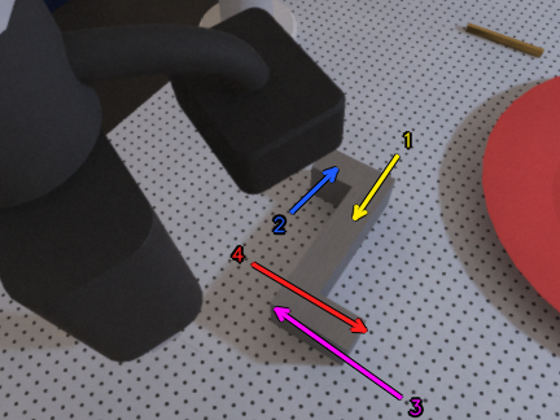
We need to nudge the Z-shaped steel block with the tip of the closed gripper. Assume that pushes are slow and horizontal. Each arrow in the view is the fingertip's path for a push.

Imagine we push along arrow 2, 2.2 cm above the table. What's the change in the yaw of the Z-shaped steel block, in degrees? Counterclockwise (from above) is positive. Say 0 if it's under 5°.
-12
